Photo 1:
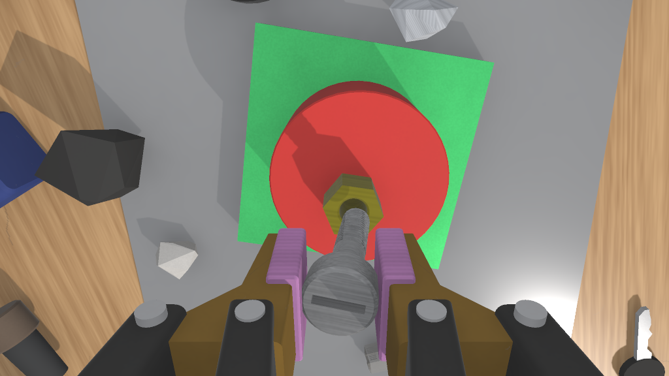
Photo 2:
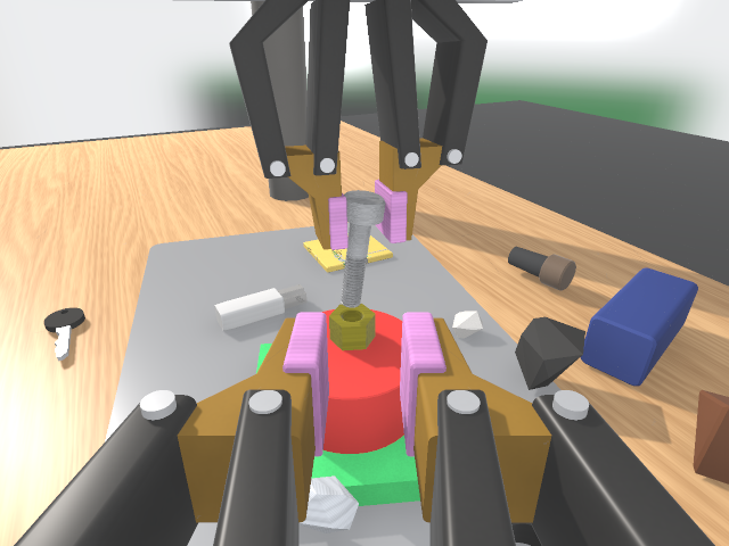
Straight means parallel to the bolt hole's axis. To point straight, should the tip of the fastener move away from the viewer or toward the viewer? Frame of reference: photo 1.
toward
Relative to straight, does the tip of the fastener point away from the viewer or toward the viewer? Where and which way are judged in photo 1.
away
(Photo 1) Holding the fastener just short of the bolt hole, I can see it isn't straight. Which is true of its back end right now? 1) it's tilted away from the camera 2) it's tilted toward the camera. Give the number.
2
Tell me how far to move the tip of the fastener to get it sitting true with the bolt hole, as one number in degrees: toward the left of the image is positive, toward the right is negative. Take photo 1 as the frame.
6°
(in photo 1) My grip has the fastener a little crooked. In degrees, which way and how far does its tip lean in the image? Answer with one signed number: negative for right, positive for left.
-6°
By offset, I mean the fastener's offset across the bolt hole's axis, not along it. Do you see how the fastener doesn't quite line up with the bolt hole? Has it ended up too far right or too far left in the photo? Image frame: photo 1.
It's ended up too far right.
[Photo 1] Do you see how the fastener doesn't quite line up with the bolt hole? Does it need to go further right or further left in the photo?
It needs to go further left.
